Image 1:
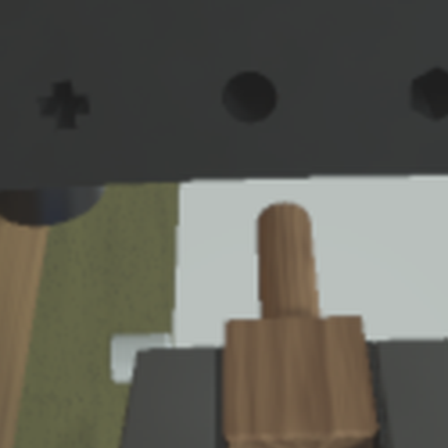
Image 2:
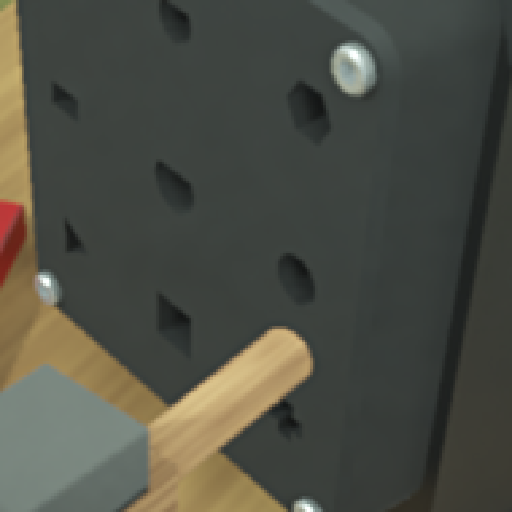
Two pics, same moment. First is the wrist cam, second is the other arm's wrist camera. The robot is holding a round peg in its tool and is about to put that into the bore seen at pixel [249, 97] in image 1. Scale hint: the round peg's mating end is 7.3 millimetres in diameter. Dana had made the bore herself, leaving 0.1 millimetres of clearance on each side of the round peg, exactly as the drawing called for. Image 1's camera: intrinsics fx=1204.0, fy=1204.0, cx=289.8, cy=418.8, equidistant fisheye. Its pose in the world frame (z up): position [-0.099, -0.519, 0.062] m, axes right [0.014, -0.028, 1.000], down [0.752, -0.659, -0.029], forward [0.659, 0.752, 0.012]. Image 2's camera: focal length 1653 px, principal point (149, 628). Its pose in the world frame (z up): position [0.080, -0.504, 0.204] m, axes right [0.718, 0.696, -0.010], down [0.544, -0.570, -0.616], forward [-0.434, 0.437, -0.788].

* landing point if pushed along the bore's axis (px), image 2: (367, 308)
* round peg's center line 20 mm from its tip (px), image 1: (289, 314)
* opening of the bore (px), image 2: (296, 280)
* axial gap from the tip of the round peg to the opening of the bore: 13 mm
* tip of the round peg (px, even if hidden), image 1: (283, 220)
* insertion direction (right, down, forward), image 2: [0.79, -0.49, 0.38]

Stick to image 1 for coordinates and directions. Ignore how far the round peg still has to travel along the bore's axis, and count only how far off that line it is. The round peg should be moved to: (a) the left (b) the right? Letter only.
a

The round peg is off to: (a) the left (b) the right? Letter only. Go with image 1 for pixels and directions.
b
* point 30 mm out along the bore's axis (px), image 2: (117, 378)

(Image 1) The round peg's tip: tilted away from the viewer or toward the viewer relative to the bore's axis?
toward

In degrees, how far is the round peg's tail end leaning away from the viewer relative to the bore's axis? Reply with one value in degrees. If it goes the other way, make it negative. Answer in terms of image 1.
10
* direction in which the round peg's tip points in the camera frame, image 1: [-0.04, -0.68, 0.73]
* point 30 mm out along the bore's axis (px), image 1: (248, 178)
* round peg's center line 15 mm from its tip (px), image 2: (213, 413)
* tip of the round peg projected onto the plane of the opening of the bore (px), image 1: (281, 184)
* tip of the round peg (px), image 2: (292, 350)

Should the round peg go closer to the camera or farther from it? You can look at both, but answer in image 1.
Closer

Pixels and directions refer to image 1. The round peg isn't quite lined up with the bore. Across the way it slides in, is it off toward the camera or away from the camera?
away
